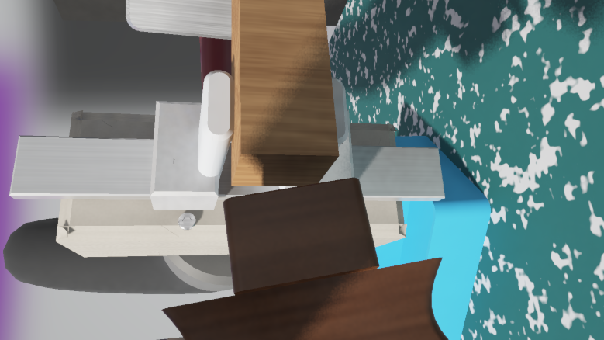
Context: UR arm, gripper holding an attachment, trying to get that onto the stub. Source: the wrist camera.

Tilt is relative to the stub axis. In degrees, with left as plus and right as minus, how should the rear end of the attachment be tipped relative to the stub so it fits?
+7°
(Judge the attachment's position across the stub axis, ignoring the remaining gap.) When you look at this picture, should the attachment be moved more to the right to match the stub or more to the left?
left
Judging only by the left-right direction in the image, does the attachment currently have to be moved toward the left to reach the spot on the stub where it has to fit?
Yes
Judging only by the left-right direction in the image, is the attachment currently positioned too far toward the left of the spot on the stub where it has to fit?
No
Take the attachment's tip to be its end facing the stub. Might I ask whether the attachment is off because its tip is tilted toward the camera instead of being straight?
Yes
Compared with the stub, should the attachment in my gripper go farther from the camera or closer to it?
It should go farther from the camera.
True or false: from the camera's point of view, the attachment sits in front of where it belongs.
True
